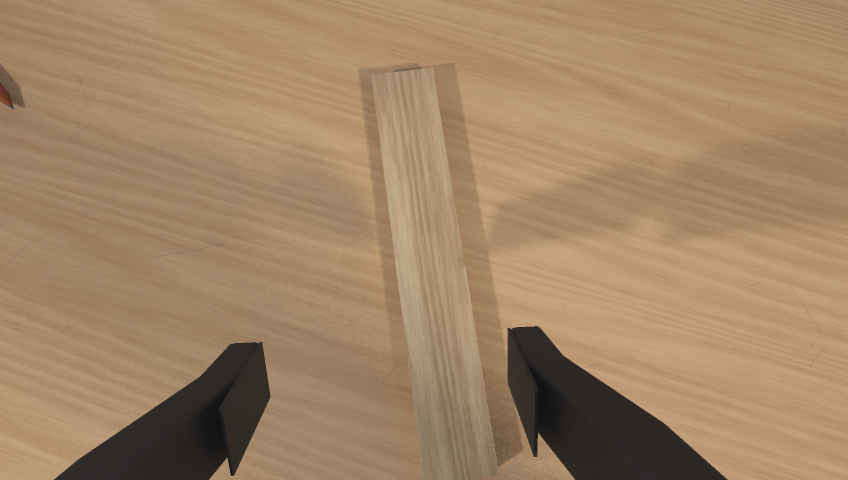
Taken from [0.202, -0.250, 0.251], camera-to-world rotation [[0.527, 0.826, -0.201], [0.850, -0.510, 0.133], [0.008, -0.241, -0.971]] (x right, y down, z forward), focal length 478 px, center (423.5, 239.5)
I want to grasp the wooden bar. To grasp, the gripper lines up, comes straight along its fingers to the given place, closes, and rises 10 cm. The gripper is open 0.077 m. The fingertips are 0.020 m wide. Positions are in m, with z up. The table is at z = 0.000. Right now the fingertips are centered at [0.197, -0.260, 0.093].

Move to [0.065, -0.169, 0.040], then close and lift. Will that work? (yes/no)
no
